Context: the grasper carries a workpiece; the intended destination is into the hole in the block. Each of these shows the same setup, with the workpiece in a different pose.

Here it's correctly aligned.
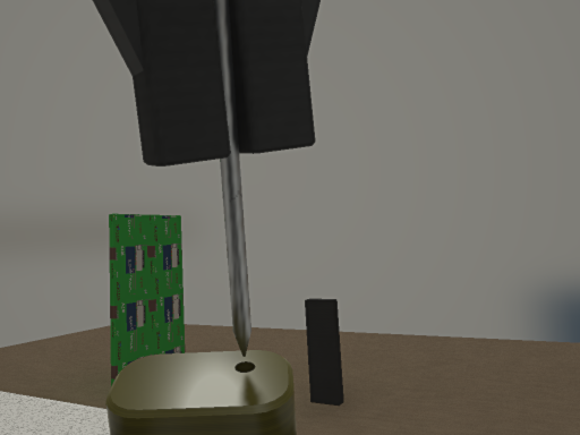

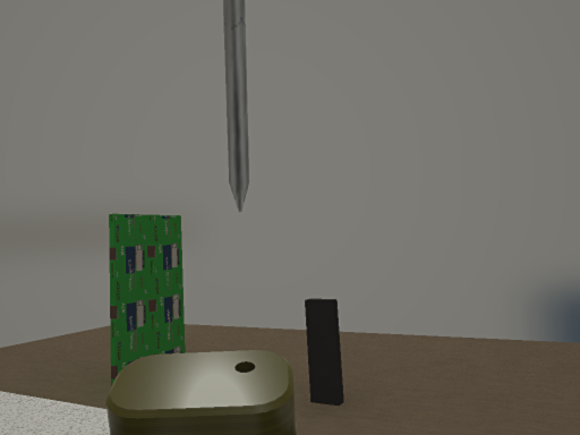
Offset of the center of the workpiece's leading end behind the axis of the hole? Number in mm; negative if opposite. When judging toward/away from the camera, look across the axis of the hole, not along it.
-3
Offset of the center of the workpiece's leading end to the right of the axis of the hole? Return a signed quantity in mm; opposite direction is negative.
1
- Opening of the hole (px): [245, 367]

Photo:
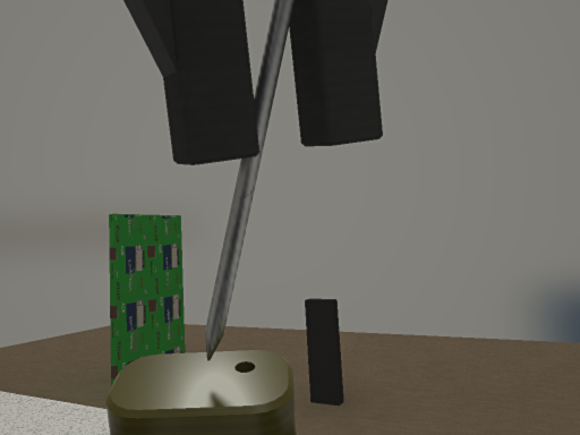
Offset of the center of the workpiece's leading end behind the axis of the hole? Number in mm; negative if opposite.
-2
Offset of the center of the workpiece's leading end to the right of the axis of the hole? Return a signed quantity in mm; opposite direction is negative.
-5
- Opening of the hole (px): [245, 367]

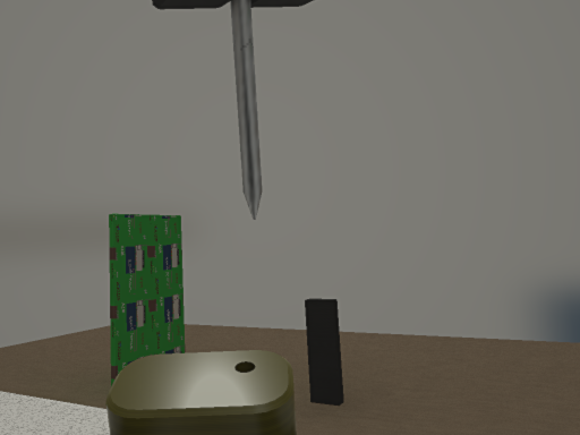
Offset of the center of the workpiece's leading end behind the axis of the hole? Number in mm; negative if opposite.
2
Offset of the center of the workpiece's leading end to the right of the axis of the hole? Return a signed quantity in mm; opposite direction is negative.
3
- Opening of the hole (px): [245, 367]

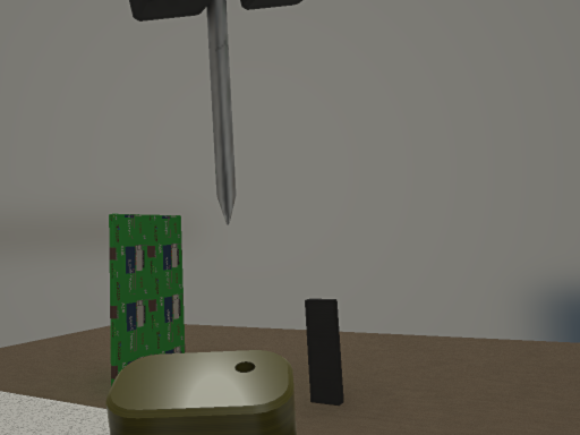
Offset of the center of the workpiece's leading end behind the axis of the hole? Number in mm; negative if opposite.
0
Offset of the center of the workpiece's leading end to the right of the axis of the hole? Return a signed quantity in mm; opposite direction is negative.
-1
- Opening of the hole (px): [245, 367]

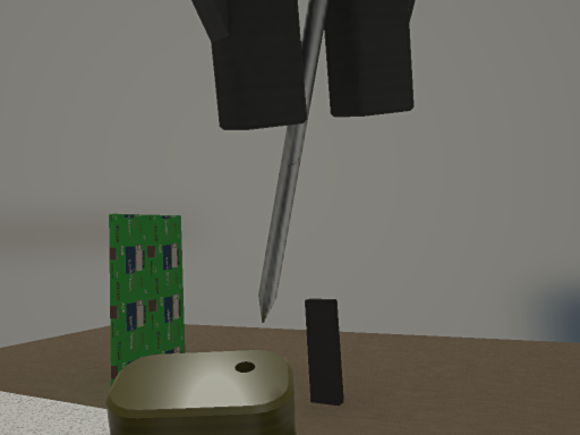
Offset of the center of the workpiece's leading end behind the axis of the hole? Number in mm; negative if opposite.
1
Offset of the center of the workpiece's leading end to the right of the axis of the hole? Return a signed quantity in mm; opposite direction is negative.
3
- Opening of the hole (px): [245, 367]

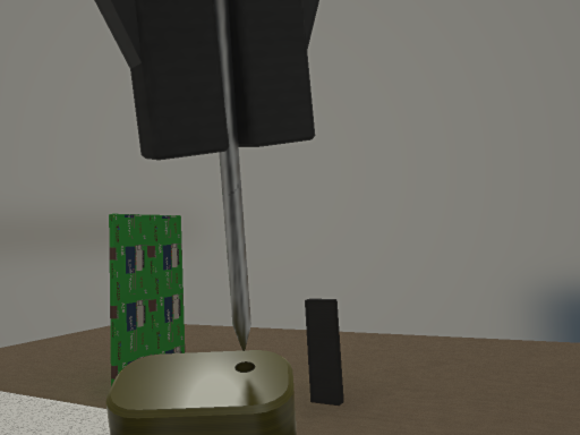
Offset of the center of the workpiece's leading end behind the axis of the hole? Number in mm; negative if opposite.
0
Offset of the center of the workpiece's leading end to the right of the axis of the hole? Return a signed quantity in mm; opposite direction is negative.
0
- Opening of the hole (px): [245, 367]

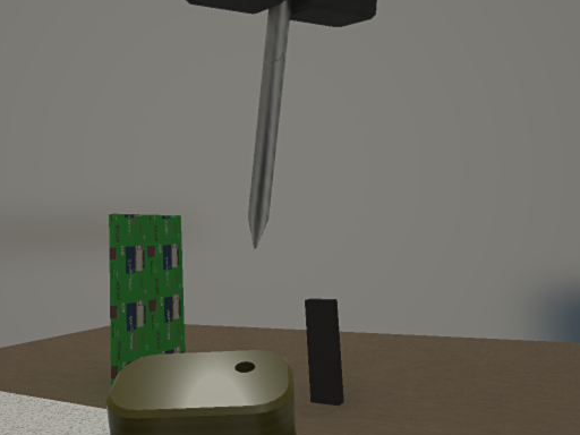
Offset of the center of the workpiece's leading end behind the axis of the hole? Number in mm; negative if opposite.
-6
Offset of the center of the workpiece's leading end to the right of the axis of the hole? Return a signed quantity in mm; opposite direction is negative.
2
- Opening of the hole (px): [245, 367]
